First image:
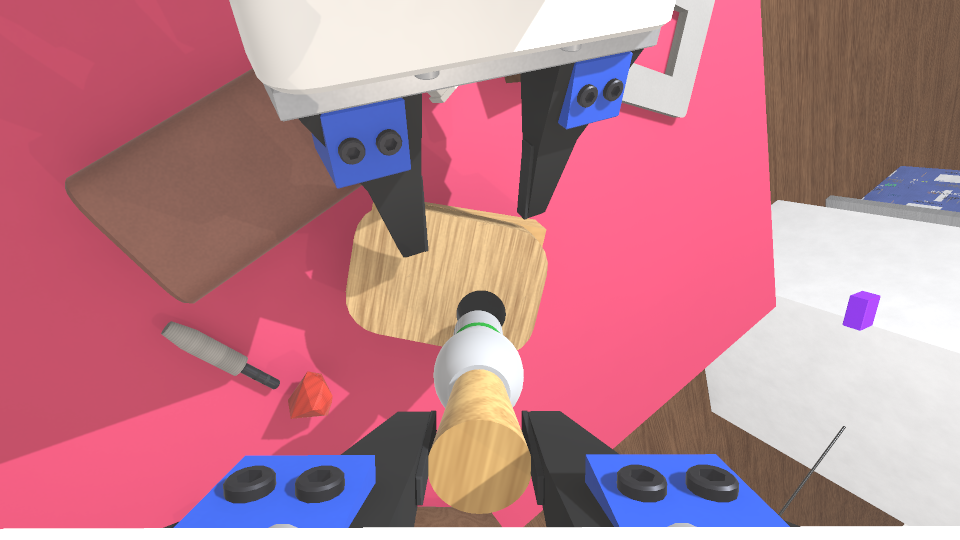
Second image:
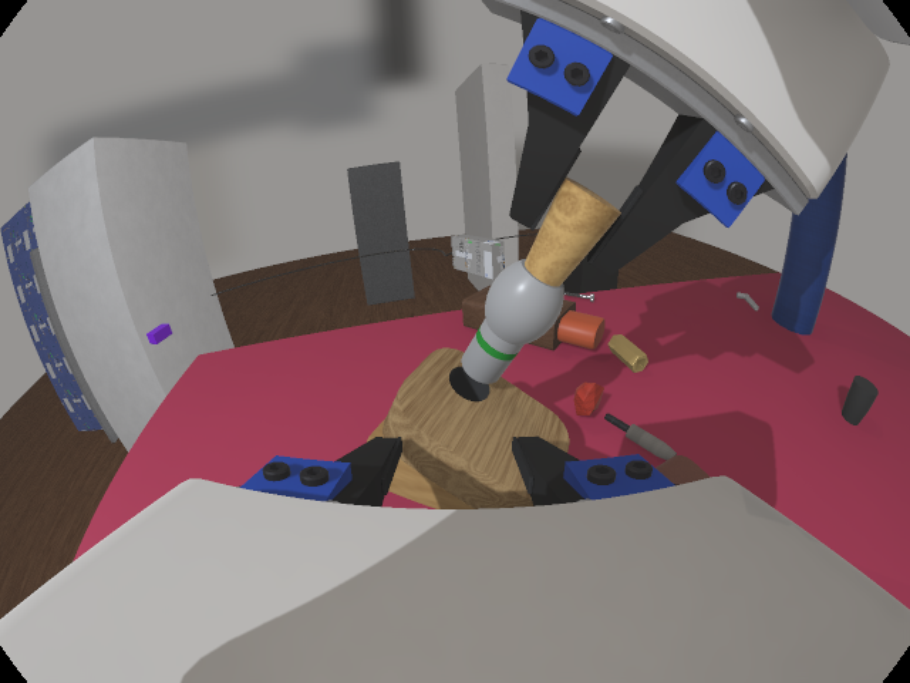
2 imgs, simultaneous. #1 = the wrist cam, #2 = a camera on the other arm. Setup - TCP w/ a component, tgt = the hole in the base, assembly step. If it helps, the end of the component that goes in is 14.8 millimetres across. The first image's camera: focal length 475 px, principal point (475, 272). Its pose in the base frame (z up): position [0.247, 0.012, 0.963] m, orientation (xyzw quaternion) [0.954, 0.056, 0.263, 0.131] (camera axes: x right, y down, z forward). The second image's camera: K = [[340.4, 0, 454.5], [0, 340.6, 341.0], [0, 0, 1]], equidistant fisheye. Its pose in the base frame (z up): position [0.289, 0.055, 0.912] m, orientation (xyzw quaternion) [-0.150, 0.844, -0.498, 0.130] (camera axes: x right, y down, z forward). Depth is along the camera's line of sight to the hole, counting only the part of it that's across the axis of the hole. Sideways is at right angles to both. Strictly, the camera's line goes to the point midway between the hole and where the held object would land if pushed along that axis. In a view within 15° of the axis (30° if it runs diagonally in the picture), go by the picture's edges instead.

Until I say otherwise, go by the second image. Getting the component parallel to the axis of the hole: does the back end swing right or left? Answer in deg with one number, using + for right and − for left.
0

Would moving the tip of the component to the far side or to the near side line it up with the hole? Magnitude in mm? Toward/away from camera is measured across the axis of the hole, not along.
Near side, 4.7 mm

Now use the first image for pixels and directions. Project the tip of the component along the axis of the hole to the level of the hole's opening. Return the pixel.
(478, 328)

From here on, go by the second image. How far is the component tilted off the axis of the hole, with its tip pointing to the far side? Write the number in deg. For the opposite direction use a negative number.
0

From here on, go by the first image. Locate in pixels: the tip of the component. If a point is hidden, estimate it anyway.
(478, 333)

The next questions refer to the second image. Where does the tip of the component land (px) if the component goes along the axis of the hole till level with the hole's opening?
(474, 376)

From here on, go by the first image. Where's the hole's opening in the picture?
(481, 314)

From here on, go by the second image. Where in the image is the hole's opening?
(469, 383)

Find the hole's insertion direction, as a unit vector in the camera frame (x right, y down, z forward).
[-0.39, 0.69, 0.60]

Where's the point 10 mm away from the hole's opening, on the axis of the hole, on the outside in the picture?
(482, 364)

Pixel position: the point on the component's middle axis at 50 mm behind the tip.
(559, 247)

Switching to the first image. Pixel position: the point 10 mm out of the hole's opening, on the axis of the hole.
(481, 324)

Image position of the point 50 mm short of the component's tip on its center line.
(479, 415)

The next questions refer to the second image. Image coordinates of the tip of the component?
(480, 367)

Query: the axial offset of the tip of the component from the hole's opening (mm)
4.5 mm

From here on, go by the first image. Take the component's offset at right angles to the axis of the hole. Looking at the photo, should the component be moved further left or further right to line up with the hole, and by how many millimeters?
Further right, 1.0 mm

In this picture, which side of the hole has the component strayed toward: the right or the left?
It has strayed toward the left.
